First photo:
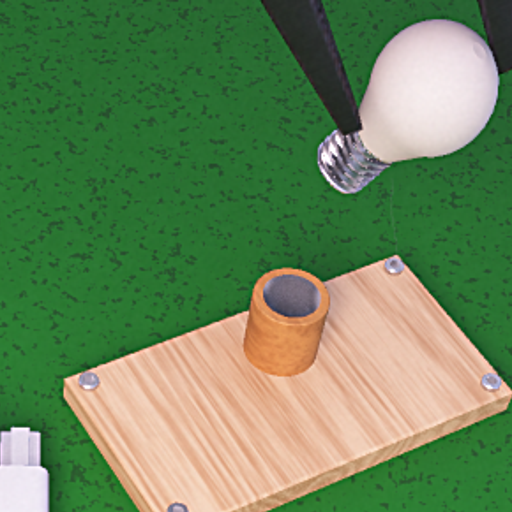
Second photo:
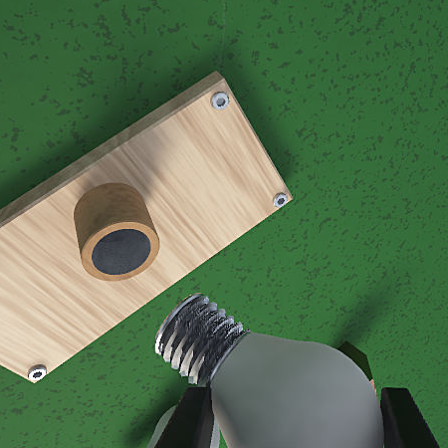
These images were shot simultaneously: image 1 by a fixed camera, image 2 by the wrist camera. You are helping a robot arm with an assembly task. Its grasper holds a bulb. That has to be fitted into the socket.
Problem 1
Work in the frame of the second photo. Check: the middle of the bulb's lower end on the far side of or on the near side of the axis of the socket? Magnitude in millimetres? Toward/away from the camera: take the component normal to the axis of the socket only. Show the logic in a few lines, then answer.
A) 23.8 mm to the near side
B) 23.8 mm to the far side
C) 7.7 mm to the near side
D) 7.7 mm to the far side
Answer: The second photo: leading end at (178, 321), socket at (122, 252)
The first photo: leading end at (338, 167), socket at (291, 295)
Let g be the gap along the axis, d the offset away from the second photo's camera, and s the offset to the right in the second photo
s ≈ 8.1 mm
In the second photo it looks 19.9 mm out along the axis: 0.64 g + 0.77 d - 0.03 s = 19.9
In the first photo it looks 36.0 mm out along the axis: 0.71 g - 0.65 d + 0.26 s = 36.0
Solving: g = 40.7 mm, d = -7.7 mm
=> C

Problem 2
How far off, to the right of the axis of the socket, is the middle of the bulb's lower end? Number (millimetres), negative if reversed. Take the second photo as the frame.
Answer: +8.1

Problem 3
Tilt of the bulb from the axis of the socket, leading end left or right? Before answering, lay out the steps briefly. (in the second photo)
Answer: Leading end at (178, 321)
30 mm back along its center line: (278, 403)
If it were straight, that would be at (221, 436)
The difference has a component of 69.7 px right
At about 5.12 px/mm, that's 69.7 / 5.12 = 13.6 mm
Its rear end leans asin(13.6 / 30) = 27° that way, so its leading end points left
=> Left

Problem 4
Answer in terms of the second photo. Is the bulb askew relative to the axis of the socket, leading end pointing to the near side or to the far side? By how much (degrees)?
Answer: Near side, 16 degrees
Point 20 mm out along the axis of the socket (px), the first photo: (303, 245)
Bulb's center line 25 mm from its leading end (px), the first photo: (400, 116)
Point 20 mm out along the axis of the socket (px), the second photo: (135, 297)
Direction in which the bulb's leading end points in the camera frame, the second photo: [-0.81, -0.46, 0.37]
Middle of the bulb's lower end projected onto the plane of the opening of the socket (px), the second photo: (142, 224)
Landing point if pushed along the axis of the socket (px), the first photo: (312, 275)

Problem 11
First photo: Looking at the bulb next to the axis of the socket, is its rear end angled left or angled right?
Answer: Right
